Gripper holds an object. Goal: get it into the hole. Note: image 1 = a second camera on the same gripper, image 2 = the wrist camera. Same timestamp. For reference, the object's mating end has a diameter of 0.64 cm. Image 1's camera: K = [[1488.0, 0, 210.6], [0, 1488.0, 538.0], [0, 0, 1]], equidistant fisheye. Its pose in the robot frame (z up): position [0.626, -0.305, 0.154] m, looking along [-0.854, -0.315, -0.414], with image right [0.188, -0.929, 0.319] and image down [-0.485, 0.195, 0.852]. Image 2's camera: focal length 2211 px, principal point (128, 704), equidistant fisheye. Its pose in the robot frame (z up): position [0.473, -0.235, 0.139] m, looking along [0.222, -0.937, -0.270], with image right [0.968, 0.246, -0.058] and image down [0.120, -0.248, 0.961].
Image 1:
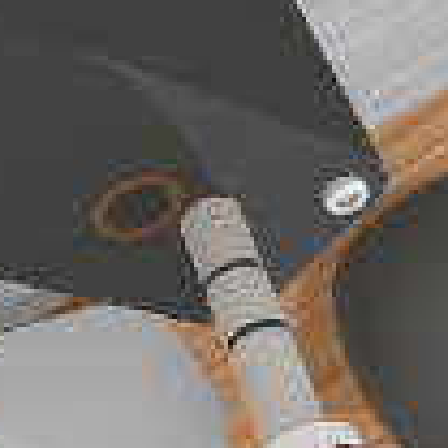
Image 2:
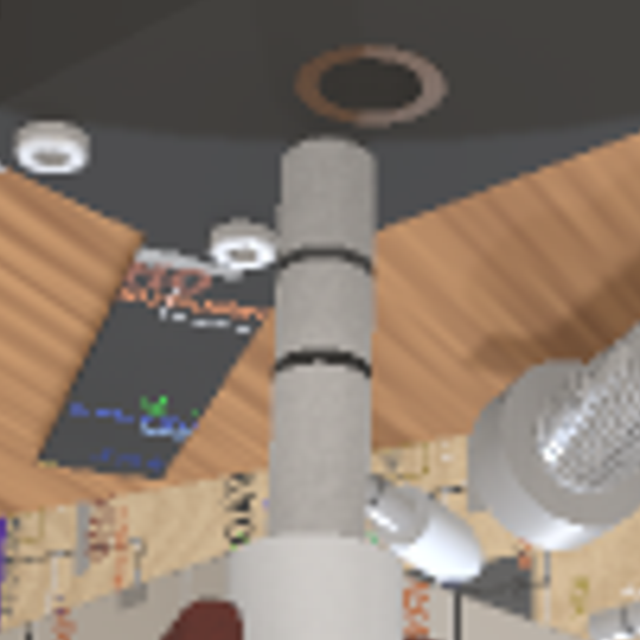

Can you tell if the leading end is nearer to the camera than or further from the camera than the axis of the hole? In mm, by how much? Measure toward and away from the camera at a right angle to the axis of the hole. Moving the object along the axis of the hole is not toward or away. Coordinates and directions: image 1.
further, 3.2 mm
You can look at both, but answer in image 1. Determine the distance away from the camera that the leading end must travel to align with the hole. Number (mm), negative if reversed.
-3.2
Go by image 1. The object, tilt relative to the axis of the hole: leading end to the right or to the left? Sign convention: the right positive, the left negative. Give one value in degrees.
1
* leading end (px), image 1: (207, 211)
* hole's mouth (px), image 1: (138, 207)
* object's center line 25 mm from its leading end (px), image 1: (285, 410)
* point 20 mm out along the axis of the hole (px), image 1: (201, 363)
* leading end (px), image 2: (328, 152)
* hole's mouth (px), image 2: (370, 85)
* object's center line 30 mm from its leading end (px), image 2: (315, 566)
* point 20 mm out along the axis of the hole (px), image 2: (365, 362)
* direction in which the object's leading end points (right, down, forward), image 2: [0.06, -0.95, 0.29]
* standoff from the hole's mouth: 1.4 mm
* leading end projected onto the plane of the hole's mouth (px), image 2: (329, 135)
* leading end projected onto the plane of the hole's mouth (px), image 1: (202, 201)
